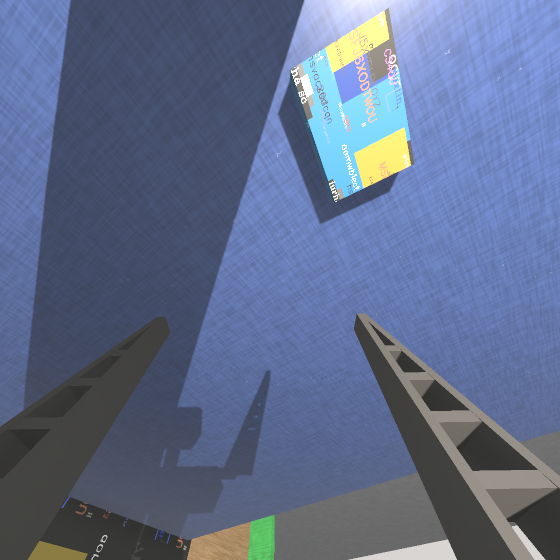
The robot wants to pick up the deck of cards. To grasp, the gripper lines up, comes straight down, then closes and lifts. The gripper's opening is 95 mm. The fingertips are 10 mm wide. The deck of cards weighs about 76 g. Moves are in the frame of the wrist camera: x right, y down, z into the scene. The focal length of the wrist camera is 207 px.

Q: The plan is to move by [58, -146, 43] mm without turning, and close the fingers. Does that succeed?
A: Yes.
